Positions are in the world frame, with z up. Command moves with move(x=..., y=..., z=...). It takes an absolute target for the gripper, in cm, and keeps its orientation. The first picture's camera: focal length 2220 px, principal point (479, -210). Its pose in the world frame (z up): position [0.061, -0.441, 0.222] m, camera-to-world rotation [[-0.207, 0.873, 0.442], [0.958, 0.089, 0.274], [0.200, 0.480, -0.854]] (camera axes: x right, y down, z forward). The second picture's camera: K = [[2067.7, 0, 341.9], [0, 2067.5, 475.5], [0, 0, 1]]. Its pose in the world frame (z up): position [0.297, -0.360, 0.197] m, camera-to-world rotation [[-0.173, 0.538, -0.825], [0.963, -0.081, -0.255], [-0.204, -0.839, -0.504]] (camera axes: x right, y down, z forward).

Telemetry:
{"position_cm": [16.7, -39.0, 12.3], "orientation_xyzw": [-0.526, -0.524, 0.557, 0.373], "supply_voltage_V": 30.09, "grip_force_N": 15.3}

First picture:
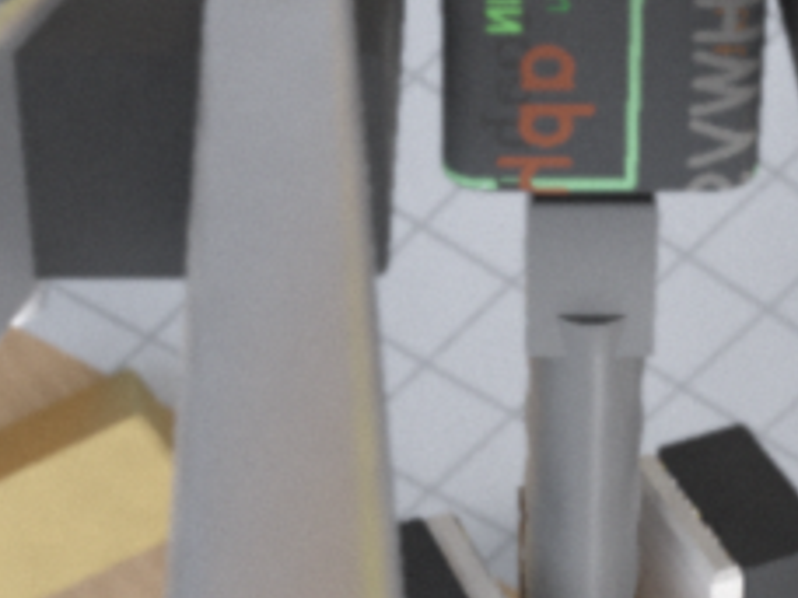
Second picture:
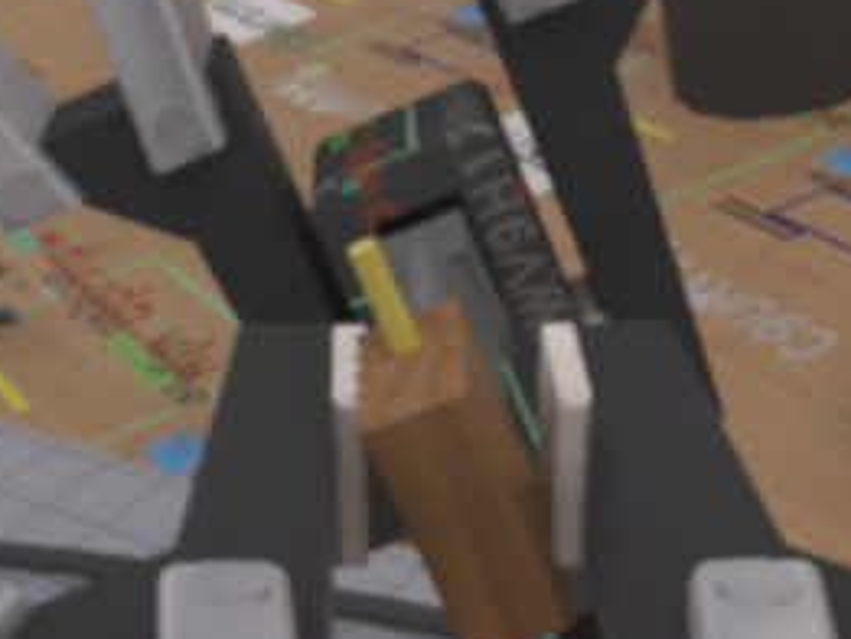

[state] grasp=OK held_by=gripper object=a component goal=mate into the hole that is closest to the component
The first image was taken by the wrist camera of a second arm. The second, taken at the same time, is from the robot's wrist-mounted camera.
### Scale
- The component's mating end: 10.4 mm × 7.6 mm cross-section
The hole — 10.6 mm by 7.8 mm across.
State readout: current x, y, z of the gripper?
[16.7, -39.0, 12.3]
